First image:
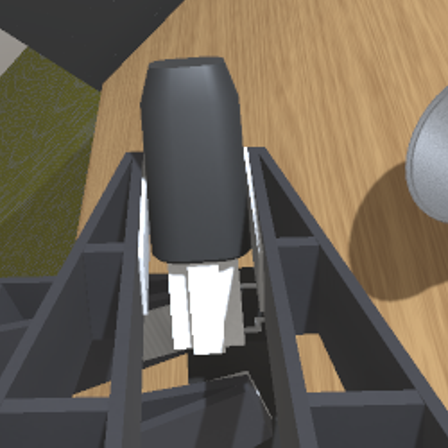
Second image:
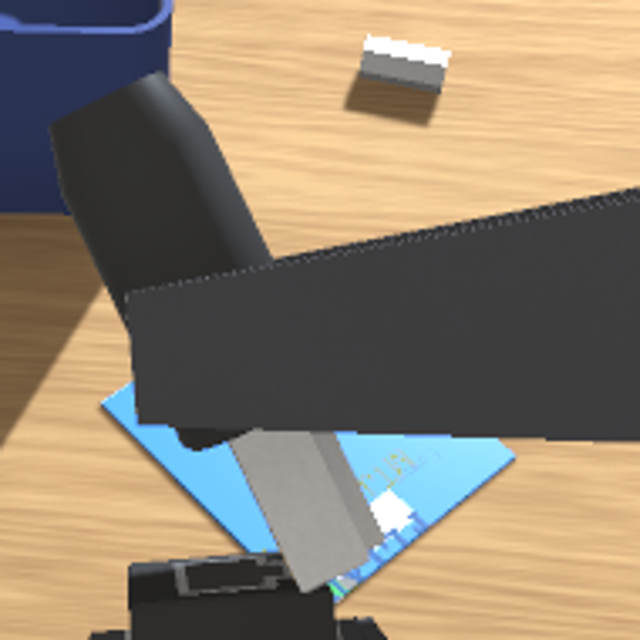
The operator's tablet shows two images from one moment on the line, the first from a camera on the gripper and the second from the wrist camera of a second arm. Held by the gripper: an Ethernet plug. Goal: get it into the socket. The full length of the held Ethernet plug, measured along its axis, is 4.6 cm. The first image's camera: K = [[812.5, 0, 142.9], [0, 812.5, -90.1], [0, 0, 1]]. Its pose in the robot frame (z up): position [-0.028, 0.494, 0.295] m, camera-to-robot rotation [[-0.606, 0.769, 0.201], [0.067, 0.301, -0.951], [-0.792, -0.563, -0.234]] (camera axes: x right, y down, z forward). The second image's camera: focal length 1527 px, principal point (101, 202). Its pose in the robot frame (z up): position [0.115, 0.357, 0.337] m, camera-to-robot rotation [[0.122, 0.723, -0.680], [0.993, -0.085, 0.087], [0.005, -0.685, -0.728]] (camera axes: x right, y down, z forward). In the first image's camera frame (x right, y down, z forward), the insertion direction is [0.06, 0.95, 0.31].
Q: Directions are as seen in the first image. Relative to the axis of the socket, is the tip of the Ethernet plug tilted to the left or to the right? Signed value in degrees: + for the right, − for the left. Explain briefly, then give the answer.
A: Tip at (208, 338)
30 mm back along its center line: (194, 157)
If it were straight, that would be at (201, 187)
The difference has a component of 7.8 px to the left
At about 6.14 px/mm, that's 7.8 / 6.14 = 1.3 mm
Its back end leans asin(1.3 / 30) = 2° that way, so its tip points to the right
Final answer: 2

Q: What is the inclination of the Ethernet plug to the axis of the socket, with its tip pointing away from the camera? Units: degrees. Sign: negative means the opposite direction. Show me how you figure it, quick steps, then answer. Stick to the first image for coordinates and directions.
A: If it were straight, the Ethernet plug would be seen about 44° from end-on
It's seen about 65° from end-on
Its back end leans 65 - 44 = 21° further from the camera, so its tip points nearer to the camera
Final answer: -21

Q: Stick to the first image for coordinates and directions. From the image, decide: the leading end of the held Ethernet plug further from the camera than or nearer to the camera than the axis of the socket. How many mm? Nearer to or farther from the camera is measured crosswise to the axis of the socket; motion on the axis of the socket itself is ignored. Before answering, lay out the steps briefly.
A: The first image: tip at (208, 338), socket at (237, 302)
The second image: tip at (327, 563), socket at (223, 574)
Let g be the gap along the axis, d the offset away from the first image's camera, and s the offset to the right in the first image
s ≈ -5.1 mm
In the first image it looks -5.5 mm out along the axis: 0.72 g + 0.69 d + 0.02 s = -5.5
In the second image it looks 9.4 mm across the axis (right is positive): -1.0 d - 0.02 s = 9.4
Solving: g = 1.4 mm, d = -9.3 mm
Final answer: 9.3 mm nearer

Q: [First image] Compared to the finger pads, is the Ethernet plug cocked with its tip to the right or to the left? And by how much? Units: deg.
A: 2 deg right
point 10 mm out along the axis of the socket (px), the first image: (235, 256)
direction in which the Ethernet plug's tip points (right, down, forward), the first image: [0.08, 1.00, -0.05]
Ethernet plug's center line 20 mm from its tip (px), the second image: (230, 362)
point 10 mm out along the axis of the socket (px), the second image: (213, 467)
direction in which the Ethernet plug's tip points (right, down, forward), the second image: [0.43, 0.90, 0.00]
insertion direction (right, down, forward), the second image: [0.09, 1.00, -0.03]
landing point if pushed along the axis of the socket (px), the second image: (328, 578)
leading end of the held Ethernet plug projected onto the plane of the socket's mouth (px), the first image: (209, 345)
